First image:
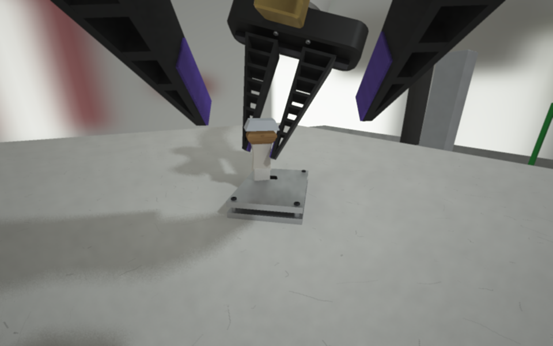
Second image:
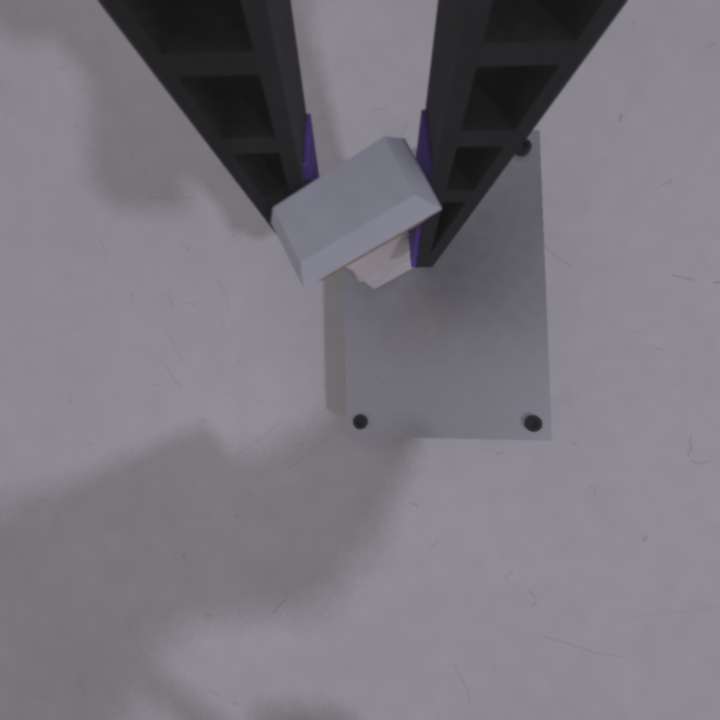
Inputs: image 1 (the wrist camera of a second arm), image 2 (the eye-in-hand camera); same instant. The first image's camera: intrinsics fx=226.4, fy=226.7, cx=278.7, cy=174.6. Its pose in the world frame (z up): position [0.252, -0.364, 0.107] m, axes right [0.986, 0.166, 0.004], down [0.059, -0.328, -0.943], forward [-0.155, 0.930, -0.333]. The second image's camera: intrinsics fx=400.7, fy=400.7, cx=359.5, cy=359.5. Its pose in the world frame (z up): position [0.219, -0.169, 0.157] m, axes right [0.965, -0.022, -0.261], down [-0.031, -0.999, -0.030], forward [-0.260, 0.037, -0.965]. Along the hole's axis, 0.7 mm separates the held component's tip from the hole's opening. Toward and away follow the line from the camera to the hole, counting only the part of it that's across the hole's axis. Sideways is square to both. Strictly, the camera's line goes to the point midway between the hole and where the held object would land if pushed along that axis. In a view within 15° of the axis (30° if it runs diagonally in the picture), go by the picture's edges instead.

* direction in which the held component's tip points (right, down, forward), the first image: [-0.04, 0.91, 0.41]
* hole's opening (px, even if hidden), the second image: (412, 241)
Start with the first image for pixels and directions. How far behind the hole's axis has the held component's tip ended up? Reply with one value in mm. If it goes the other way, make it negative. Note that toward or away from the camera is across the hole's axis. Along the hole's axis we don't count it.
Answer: -5.4
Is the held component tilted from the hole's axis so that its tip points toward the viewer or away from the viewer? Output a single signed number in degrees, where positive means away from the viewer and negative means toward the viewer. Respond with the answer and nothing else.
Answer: 5
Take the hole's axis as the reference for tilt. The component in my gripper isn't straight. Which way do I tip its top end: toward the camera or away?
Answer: Away from the camera.
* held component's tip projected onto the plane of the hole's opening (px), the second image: (389, 264)
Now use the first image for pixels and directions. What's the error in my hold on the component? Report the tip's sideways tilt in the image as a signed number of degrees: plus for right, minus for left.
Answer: -2°
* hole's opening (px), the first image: (269, 177)
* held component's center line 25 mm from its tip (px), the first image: (261, 157)
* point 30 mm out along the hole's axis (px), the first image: (269, 151)
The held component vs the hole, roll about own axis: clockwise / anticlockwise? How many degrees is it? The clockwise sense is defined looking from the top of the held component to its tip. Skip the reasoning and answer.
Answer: 25° anticlockwise
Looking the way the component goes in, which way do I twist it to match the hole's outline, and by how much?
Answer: Clockwise, 25°
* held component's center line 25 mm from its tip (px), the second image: (377, 248)
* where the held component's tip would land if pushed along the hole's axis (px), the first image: (261, 179)
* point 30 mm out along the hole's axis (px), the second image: (397, 208)
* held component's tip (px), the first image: (261, 178)
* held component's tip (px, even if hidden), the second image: (389, 264)
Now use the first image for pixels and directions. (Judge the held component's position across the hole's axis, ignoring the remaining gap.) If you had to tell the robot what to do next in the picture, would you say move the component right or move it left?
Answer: I'd say move it right.
